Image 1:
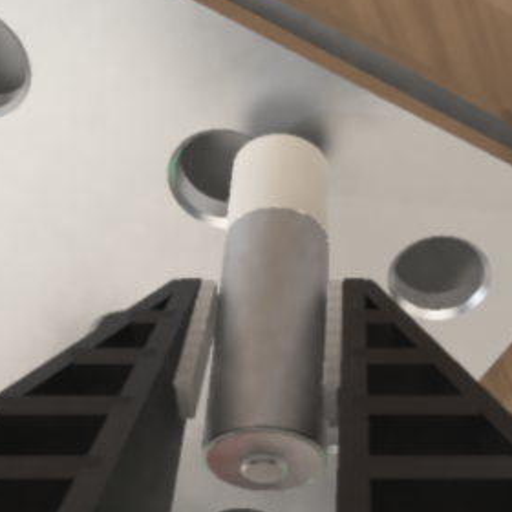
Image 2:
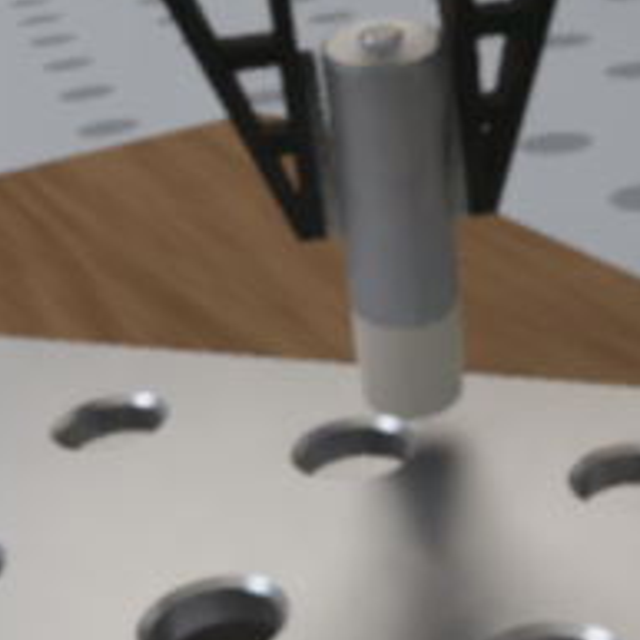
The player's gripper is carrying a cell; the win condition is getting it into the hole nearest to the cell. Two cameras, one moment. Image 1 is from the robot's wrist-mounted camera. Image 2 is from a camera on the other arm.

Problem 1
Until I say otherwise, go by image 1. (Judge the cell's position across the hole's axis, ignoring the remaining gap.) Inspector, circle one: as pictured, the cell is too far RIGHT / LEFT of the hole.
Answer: Right
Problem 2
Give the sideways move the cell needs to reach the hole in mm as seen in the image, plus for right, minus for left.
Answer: -8.3 mm
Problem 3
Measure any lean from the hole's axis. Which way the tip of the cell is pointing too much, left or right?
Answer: It points too much to the left.
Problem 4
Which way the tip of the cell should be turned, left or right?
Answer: It should be turned to the right.
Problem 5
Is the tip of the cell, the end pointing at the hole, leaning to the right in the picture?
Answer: No
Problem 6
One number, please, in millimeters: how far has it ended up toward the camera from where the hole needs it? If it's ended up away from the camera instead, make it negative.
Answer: +6.5 mm
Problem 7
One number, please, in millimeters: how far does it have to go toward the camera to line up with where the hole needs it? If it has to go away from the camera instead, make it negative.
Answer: -6.5 mm
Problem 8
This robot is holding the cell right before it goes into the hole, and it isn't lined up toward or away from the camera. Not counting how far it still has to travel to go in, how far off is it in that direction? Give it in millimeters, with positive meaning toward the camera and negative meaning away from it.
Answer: +6.5 mm
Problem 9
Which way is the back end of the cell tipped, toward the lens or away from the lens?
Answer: Away from the lens
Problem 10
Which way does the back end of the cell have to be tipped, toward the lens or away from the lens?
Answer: Toward the lens
